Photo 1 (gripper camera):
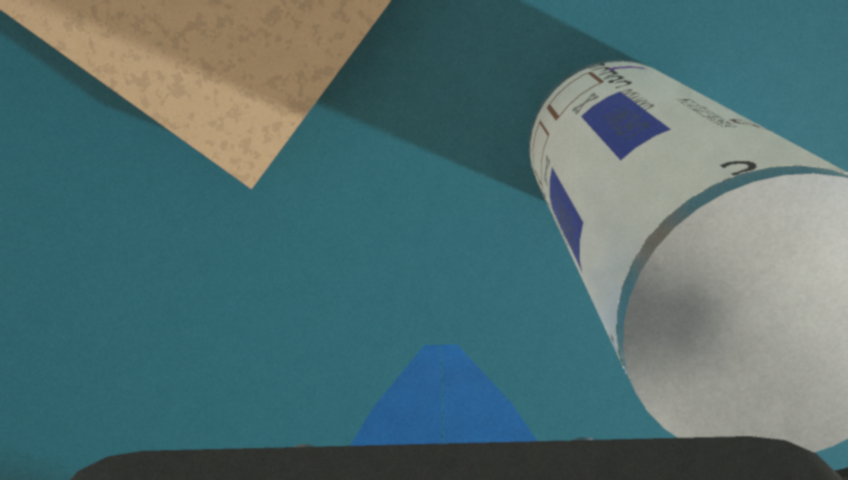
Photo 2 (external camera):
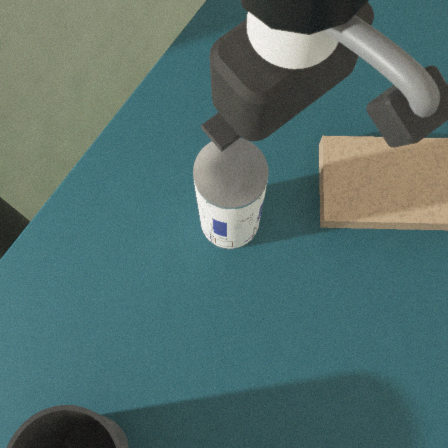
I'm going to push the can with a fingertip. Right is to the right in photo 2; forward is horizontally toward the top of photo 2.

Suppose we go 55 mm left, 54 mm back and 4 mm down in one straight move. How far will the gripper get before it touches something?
About 22 mm
